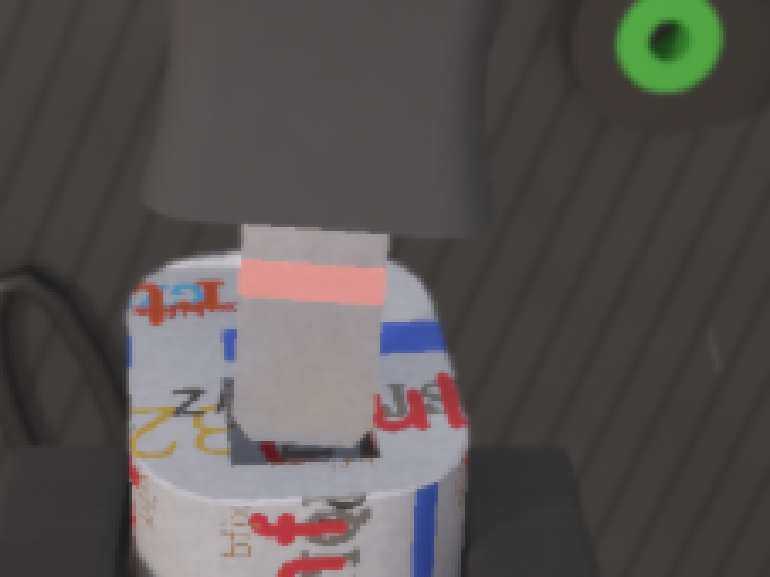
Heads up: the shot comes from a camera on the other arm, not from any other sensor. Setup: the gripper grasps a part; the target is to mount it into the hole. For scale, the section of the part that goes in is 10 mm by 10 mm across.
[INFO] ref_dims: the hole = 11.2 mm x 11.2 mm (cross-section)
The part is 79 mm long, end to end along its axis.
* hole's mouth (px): (299,415)
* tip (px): (302,417)
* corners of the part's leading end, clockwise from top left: (256,388), (352,395), (352,447), (250,440)
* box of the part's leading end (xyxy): [250, 388, 352, 447]
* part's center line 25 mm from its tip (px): (324,103)
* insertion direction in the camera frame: [-0.01, 0.91, 0.41]
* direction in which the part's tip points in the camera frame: [-0.06, 0.95, 0.32]
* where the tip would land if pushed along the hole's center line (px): (302,441)
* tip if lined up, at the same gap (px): (299,391)
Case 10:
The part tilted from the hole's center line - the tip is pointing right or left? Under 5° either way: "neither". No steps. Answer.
neither
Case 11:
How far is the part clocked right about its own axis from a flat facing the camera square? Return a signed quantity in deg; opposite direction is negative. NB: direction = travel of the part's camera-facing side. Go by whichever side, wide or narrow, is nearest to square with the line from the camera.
0
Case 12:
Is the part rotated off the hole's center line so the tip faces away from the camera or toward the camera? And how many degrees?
toward, 6°
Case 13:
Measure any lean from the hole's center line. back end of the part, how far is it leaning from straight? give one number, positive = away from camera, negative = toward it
+6°
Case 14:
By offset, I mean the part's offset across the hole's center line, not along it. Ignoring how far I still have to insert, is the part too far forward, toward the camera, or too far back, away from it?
It's too far forward.
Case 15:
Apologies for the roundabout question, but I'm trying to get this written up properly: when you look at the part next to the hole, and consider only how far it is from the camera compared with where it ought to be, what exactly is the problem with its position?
It's too close to the camera
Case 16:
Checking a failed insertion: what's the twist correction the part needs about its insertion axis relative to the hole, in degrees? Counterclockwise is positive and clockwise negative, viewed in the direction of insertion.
8°
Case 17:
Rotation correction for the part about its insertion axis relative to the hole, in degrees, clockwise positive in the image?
-8
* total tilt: 6°
